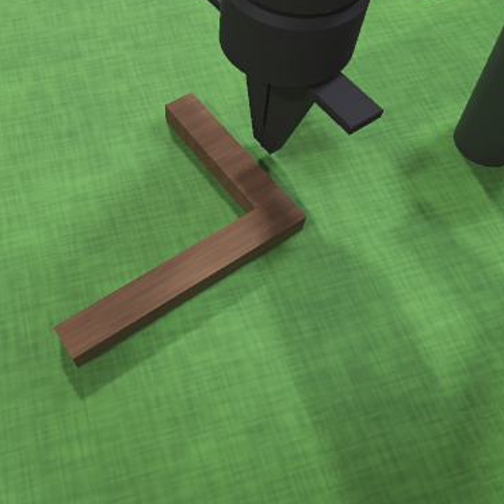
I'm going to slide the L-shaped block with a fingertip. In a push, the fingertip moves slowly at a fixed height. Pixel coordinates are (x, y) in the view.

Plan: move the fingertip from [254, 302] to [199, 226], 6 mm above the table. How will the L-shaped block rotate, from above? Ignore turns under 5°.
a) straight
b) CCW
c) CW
a
